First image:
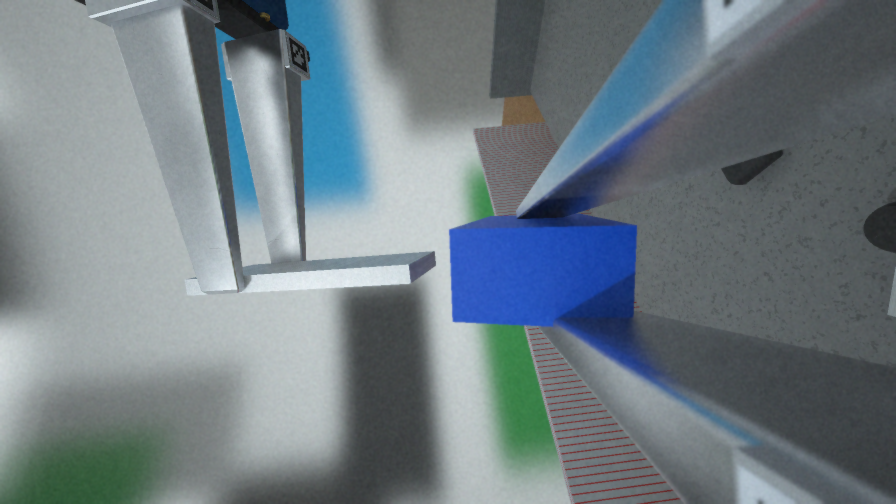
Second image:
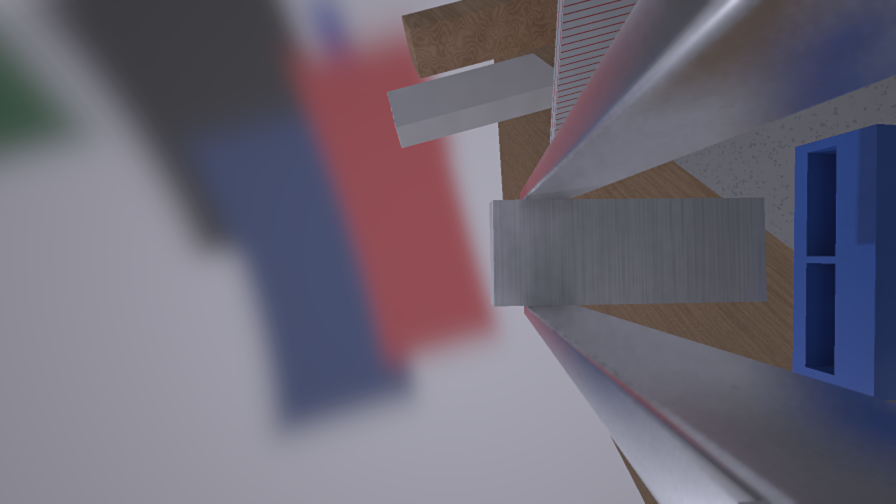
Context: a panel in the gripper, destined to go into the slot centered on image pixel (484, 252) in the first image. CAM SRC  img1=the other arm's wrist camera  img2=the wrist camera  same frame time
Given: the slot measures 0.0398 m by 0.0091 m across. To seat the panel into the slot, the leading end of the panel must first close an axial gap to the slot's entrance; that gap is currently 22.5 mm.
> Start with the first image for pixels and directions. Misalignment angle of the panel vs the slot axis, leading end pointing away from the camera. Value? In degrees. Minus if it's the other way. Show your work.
Leading end at (424, 265)
50 mm back along its center line: (316, 272)
If it were straight, that would be at (317, 264)
The difference has a component of 1.4 px nearer to the camera
At about 1.39 px/mm, that's 1.4 / 1.39 = 1.0 mm
Its tail end leans asin(1.0 / 50) = 1° that way, so its leading end points further from the camera
=> 1

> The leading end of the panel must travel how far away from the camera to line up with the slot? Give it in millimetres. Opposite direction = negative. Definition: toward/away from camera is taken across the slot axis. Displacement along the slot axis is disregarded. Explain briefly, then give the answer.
The first image: leading end at (424, 265), slot at (484, 252)
The second image: leading end at (757, 249), slot at (821, 202)
Let g be the gap along the axis, d the offset away from the first image's camera, and s the offset downward in the first image
s ≈ 5.6 mm
In the first image it looks 24.6 mm out along the axis: 0.99 g - 0.13 d = 24.6
In the second image it looks 17.9 mm across the axis (down is positive): -0.94 d + 0.34 s = 17.9
Solving: g = 22.6 mm, d = -17.0 mm
=> 17.0

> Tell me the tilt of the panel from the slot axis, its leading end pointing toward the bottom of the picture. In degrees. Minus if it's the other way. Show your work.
Leading end at (424, 265)
50 mm back along its center line: (316, 272)
If it were straight, that would be at (317, 264)
The difference has a component of 7.6 px toward the bottom of the picture
At about 2.25 px/mm, that's 7.6 / 2.25 = 3.4 mm
Its tail end leans asin(3.4 / 50) = 4° that way, so its leading end points toward the top of the picture
=> -4

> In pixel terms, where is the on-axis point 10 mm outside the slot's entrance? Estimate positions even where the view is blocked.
(462, 252)

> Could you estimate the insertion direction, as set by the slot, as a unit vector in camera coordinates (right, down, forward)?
[0.97, 0.00, -0.24]

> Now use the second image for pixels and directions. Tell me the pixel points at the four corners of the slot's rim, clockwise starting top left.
(807, 152), (836, 145), (835, 256), (806, 256)

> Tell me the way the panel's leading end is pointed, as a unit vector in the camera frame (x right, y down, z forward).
[1.00, -0.01, 0.03]

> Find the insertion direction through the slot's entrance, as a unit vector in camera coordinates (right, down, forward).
[1.00, 0.02, 0.09]

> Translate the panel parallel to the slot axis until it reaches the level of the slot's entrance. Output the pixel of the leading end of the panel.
(811, 250)

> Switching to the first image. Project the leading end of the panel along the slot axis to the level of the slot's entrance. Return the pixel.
(479, 265)

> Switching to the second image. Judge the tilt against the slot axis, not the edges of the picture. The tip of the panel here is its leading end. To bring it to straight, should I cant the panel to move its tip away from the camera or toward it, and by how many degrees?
Tip away from the camera, 3°
